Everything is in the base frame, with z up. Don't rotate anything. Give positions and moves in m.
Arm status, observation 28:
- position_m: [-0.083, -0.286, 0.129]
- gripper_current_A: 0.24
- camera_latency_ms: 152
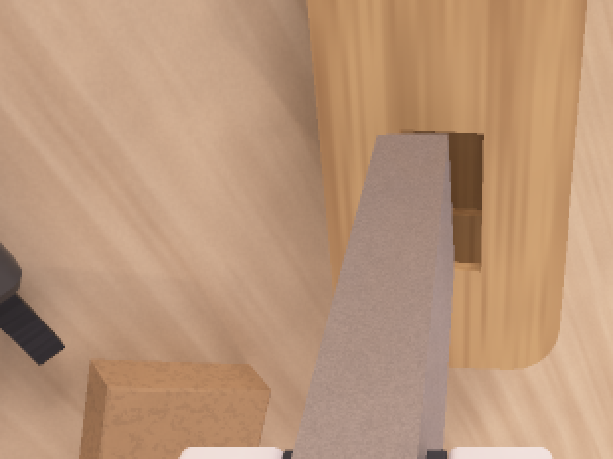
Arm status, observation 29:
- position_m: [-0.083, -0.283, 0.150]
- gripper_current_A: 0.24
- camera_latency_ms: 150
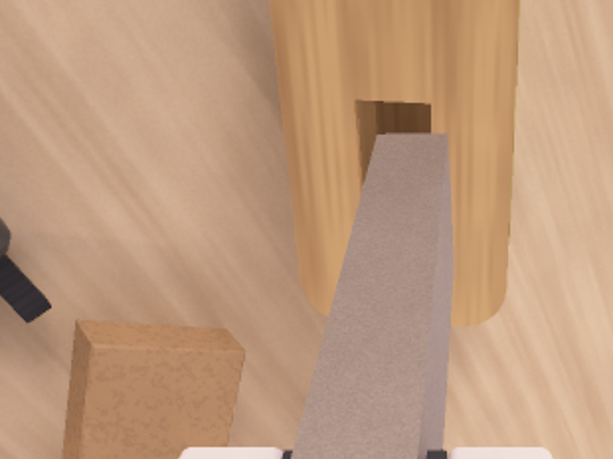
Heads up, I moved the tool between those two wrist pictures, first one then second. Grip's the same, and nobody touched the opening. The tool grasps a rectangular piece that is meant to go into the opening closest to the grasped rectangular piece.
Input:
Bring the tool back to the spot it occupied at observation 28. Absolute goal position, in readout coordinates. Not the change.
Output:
[-0.083, -0.286, 0.129]
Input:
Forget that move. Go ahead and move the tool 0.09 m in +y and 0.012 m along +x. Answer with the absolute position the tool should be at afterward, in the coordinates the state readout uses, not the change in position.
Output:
[-0.071, -0.193, 0.150]
